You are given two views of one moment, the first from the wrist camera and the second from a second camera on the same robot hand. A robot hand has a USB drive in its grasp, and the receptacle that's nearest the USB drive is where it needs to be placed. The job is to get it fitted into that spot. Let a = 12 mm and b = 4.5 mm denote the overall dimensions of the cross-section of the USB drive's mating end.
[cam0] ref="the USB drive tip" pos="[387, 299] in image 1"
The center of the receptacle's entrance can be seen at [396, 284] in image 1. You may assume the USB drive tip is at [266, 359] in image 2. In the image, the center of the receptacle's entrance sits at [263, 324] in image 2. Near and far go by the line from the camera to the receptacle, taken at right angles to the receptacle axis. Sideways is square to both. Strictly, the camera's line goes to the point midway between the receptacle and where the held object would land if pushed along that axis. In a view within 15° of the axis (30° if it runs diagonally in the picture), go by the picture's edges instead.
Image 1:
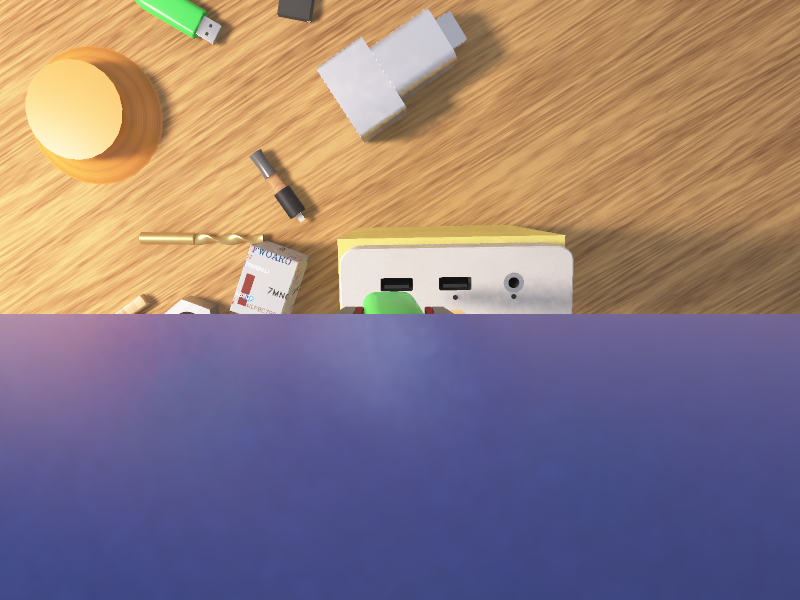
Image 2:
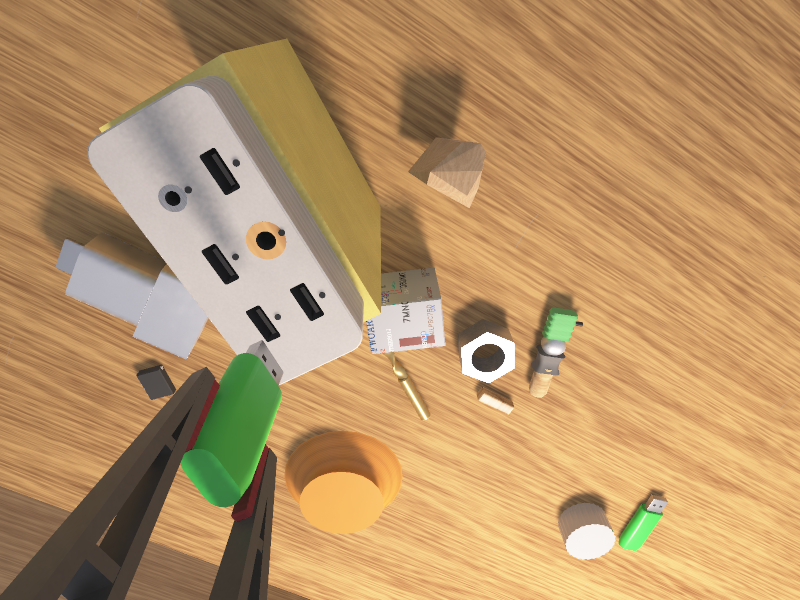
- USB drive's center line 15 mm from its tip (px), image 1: [389, 306]
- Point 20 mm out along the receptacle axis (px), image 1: [396, 292]
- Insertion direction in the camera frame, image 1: [0.00, -0.16, 0.99]
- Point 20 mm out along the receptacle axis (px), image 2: [250, 357]
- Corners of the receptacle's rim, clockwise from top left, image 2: [244, 311], [259, 304], [281, 335], [267, 342]
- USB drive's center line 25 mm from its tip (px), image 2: [244, 407]
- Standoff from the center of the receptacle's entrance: 18.0 mm
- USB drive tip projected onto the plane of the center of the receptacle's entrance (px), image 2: [276, 328]
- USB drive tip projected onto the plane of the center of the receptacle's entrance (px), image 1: [388, 291]
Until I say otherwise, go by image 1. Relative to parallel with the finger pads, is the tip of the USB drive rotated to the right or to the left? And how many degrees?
4° left
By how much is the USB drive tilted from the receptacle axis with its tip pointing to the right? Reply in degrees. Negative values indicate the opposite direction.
-4
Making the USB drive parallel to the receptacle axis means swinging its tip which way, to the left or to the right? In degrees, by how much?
4° right
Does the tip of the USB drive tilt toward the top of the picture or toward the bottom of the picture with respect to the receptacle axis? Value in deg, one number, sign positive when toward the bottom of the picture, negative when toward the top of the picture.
0
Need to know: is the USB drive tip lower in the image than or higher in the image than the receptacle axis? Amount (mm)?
2.9 mm lower
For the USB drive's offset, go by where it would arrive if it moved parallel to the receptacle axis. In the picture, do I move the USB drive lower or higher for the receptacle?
Move it higher in the picture.
